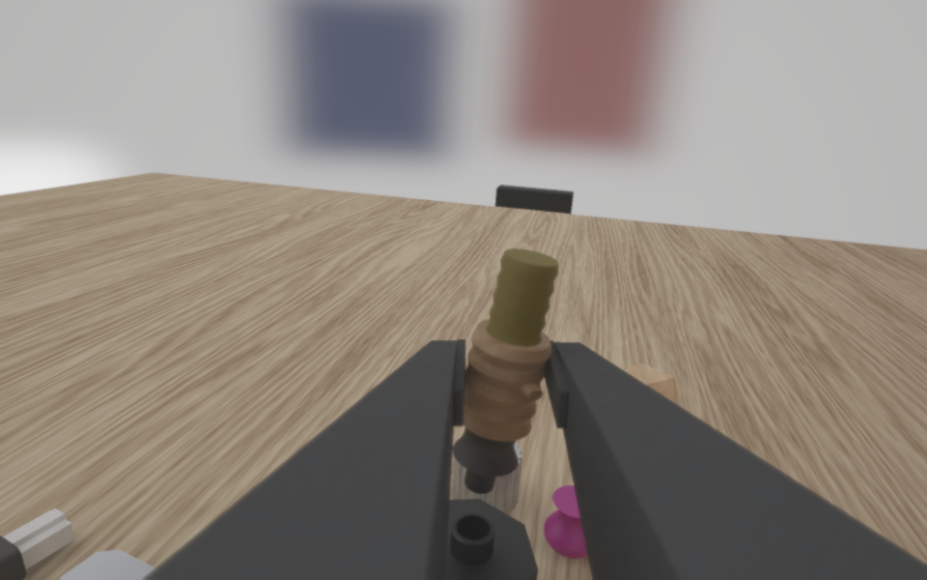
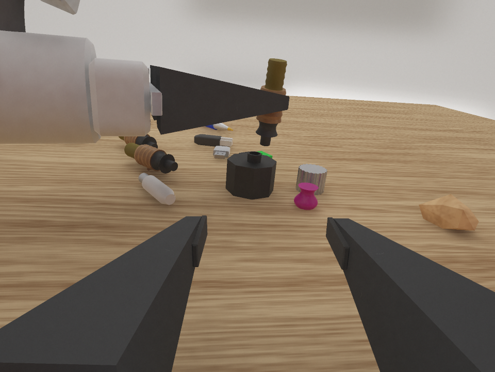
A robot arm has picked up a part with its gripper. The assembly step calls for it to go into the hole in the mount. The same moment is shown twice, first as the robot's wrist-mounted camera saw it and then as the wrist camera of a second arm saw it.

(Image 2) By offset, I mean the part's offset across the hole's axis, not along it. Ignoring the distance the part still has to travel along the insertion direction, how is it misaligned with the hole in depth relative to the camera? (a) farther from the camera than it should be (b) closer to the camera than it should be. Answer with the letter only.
a
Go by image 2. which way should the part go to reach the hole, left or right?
left
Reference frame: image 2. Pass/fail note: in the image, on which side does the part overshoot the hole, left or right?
Right
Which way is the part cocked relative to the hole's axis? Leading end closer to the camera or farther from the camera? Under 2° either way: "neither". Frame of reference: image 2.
Farther
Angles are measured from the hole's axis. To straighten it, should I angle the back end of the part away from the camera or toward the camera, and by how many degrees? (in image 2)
Away from the camera, 7 degrees
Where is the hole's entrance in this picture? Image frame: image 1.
(473, 527)
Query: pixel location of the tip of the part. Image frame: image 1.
(478, 484)
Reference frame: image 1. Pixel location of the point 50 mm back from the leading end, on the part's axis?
(515, 325)
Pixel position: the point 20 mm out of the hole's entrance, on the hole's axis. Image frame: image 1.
(478, 466)
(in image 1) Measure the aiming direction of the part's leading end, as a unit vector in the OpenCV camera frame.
[-0.18, 0.93, 0.33]
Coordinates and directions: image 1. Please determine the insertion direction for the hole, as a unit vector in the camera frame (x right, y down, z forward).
[-0.06, 0.94, 0.33]
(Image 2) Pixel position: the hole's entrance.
(254, 153)
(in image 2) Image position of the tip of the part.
(264, 144)
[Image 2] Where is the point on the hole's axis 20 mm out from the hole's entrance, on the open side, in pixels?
(256, 130)
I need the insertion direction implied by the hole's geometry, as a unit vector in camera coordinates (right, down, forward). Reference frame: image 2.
[-0.07, 0.92, 0.39]
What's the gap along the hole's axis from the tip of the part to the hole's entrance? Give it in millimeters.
8.1 mm
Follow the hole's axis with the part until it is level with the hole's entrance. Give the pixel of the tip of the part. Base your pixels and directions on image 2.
(263, 153)
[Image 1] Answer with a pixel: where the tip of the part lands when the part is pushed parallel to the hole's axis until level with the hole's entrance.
(476, 507)
